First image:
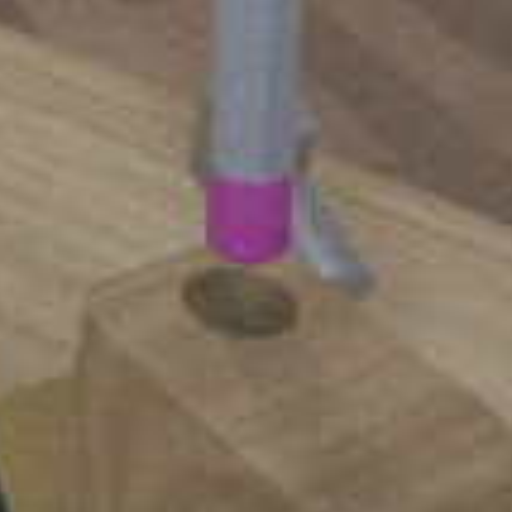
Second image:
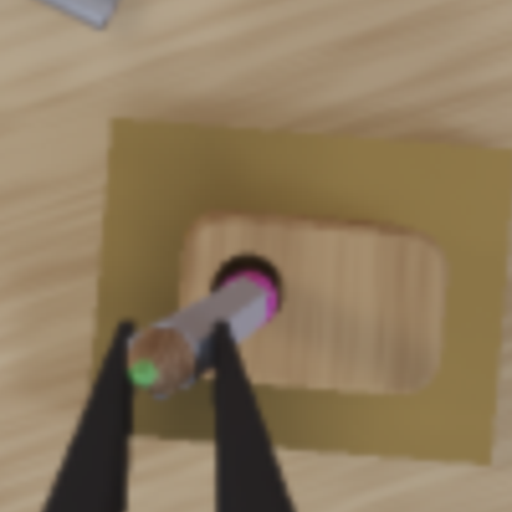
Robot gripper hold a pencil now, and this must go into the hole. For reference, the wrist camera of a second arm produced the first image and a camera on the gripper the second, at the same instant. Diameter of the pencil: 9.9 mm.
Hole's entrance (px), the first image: [240, 302]
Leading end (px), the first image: [247, 249]
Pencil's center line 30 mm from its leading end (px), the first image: [258, 12]
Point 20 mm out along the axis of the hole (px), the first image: [266, 161]
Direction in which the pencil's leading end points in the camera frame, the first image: [0.02, 0.94, 0.33]
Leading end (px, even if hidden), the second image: [250, 298]
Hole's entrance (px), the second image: [247, 290]
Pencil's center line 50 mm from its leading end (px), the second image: [210, 326]
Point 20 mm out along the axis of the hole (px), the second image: [251, 300]
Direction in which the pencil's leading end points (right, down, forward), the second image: [0.15, 0.01, 0.99]
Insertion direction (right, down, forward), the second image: [0.00, 0.01, 1.00]
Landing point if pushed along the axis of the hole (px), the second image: [248, 295]
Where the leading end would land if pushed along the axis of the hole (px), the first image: [237, 305]

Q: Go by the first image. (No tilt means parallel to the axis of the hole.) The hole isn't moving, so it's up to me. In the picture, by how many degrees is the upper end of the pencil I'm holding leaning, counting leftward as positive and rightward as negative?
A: 7°

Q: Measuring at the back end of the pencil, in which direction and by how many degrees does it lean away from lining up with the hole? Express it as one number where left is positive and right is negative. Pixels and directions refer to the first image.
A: +7°

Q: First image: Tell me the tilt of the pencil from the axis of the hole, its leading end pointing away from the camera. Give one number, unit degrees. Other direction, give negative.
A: -6

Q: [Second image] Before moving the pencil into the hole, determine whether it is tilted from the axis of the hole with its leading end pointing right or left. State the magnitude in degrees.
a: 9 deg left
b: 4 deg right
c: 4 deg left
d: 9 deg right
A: d
